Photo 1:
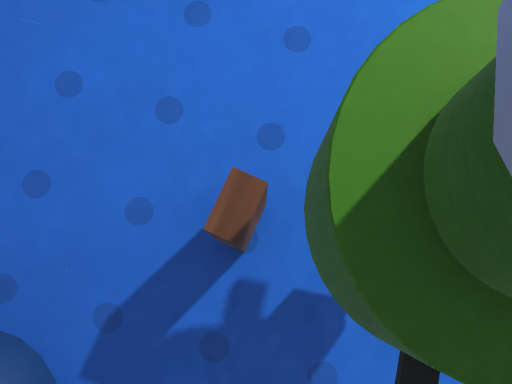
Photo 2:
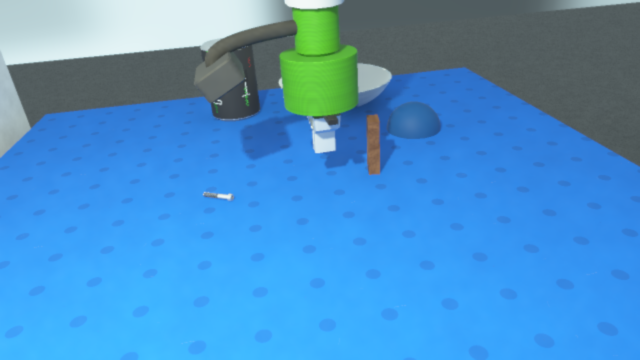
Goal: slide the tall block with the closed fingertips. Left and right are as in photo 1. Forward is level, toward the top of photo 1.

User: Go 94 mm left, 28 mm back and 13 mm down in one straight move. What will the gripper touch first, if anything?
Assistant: The tall block
